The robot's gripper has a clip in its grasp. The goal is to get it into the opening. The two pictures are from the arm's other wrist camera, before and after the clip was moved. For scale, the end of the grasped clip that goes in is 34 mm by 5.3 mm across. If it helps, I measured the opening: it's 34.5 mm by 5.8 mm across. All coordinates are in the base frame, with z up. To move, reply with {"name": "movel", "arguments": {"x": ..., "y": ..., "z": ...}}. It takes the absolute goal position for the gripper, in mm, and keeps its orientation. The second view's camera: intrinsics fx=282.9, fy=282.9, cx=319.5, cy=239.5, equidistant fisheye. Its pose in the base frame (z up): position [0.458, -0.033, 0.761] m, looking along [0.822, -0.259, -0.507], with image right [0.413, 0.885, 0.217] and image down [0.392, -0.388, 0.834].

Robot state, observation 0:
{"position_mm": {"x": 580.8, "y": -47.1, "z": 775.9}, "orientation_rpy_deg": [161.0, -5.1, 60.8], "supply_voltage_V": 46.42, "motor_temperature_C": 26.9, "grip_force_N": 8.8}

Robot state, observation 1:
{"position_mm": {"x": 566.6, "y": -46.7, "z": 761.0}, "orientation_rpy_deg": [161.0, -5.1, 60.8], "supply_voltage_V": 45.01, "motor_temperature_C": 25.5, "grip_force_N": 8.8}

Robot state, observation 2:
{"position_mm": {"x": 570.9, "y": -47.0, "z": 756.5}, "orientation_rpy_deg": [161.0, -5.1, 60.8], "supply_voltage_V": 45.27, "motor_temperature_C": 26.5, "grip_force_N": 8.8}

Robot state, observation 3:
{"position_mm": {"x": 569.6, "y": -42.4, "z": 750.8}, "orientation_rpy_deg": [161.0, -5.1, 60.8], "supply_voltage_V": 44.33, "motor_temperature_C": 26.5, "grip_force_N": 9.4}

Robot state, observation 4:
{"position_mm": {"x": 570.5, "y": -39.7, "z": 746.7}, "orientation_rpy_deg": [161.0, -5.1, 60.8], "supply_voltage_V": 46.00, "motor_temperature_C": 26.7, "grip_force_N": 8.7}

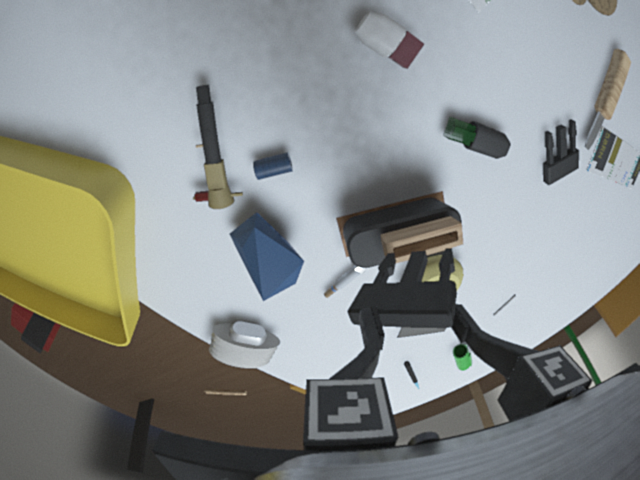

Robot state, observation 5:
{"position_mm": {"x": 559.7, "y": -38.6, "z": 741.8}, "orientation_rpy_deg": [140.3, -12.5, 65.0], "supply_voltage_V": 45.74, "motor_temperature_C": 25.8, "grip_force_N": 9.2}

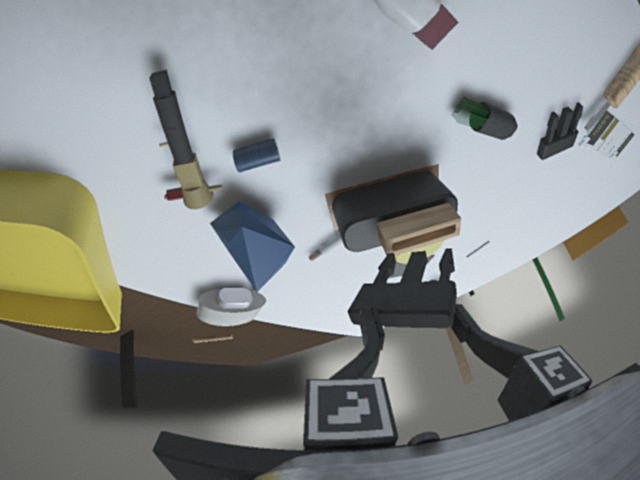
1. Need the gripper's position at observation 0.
{"x": 580.8, "y": -47.1, "z": 775.9}
